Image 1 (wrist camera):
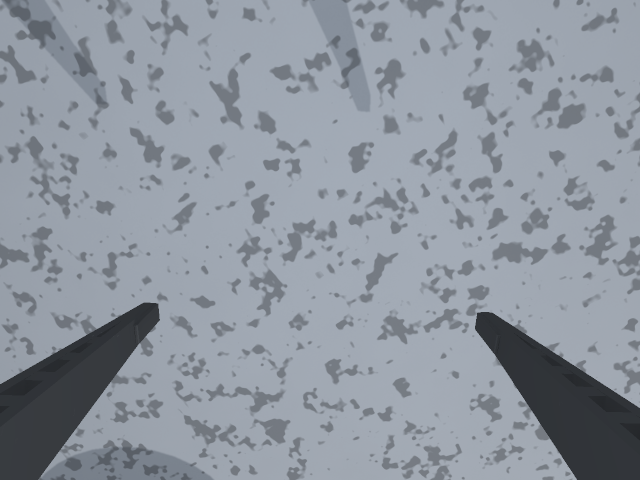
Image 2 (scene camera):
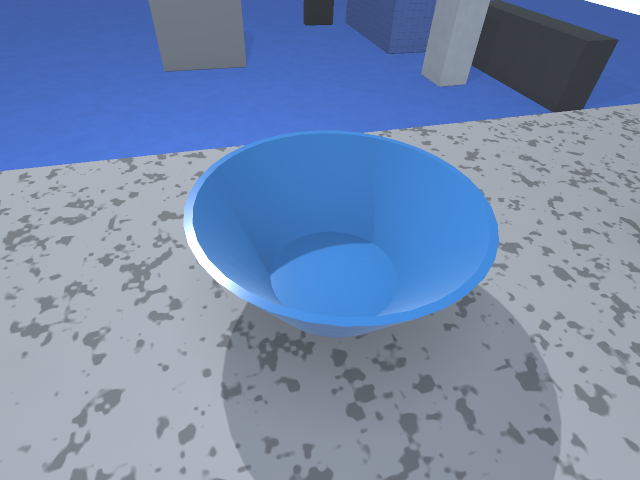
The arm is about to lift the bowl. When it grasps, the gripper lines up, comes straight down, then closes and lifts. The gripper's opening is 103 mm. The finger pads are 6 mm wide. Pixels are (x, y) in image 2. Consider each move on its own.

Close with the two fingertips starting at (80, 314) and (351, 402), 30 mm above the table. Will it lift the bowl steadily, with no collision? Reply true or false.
false

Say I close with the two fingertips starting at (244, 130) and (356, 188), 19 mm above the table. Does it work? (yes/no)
no
